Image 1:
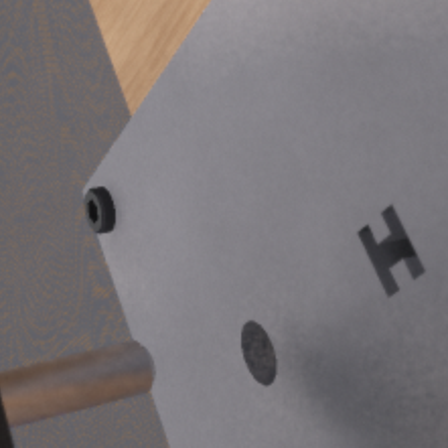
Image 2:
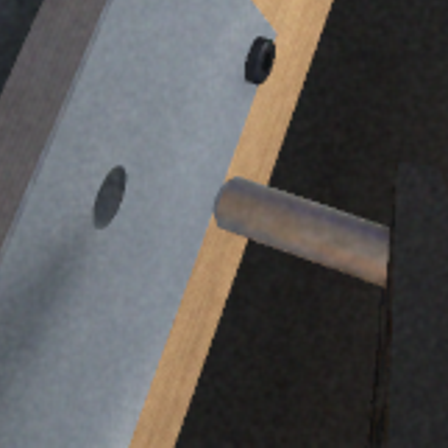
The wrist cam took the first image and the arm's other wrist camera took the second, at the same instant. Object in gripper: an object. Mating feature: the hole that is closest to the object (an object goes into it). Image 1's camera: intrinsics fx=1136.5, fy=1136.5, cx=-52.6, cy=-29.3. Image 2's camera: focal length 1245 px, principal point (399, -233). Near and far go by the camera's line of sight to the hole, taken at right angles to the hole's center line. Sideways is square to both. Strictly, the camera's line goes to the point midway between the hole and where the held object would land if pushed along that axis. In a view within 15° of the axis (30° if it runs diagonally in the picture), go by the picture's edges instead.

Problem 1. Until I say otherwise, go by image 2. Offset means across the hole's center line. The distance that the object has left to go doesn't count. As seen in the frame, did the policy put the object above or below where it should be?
Above
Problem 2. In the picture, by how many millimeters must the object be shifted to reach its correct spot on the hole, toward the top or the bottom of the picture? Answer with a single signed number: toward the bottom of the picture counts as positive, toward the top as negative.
+3.1 mm
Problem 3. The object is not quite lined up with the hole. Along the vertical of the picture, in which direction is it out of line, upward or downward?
Upward
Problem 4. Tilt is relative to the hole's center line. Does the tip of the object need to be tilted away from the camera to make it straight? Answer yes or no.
no
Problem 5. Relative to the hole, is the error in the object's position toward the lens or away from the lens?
Away from the lens
